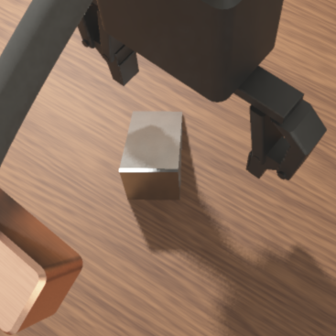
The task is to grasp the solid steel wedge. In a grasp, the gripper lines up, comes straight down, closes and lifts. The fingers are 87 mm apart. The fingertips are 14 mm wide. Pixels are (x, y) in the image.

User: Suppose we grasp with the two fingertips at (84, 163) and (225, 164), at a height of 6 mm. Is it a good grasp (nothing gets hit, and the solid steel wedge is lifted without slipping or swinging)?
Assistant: Yes.
